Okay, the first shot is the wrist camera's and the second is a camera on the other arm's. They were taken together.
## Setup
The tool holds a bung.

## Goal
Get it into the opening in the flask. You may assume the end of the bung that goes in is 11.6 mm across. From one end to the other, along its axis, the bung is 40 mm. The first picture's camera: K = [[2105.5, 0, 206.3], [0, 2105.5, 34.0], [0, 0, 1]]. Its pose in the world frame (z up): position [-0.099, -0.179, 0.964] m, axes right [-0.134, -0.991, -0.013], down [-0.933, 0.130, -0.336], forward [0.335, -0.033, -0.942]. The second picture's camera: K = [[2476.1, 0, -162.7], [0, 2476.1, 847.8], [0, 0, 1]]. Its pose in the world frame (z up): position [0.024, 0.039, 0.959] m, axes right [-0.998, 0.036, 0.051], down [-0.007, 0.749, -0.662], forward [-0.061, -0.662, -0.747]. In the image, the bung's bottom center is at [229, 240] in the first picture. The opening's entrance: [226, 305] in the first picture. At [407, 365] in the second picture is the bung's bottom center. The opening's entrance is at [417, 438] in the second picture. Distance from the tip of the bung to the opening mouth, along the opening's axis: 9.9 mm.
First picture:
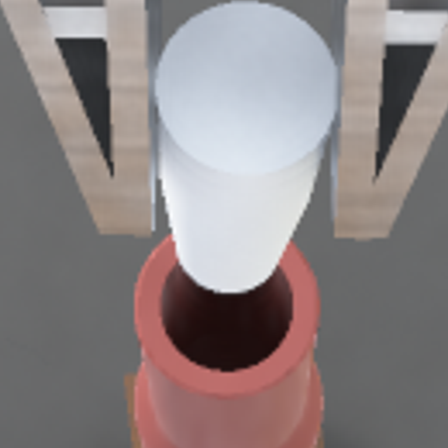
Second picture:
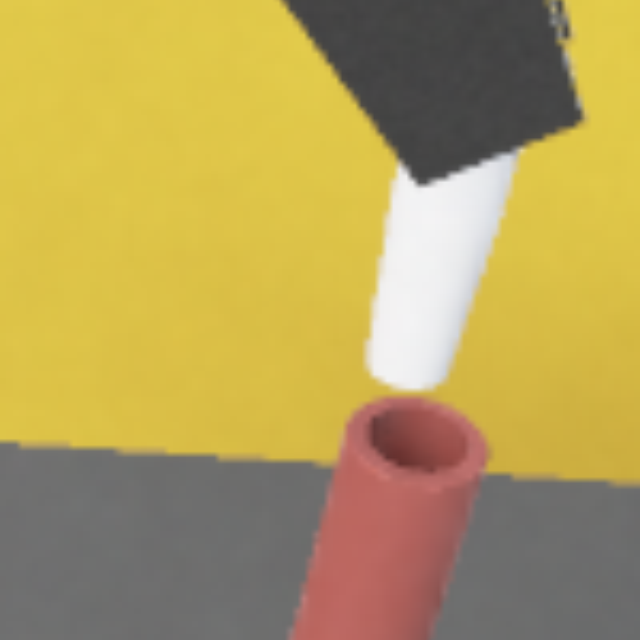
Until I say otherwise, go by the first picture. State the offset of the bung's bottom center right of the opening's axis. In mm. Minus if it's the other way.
0.3

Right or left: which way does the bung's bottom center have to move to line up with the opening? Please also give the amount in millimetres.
left, 0.3 mm

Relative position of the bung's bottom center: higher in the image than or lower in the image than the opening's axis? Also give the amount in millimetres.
higher, 3.4 mm

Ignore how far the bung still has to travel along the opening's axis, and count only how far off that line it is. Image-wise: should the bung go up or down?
Down

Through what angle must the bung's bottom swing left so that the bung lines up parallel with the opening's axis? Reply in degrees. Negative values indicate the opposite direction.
-2

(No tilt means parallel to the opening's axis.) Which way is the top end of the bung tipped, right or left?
It's tipped right.

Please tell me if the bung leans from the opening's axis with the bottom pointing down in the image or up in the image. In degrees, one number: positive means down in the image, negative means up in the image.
1

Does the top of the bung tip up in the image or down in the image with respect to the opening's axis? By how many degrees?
up, 1 deg
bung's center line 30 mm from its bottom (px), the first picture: [242, 131]
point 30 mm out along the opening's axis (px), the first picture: [225, 219]
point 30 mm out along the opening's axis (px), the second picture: [481, 216]
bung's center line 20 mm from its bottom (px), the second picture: [445, 209]
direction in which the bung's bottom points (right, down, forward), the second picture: [-0.04, 0.69, 0.72]
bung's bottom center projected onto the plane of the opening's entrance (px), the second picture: [388, 434]
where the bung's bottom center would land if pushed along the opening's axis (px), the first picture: [229, 267]
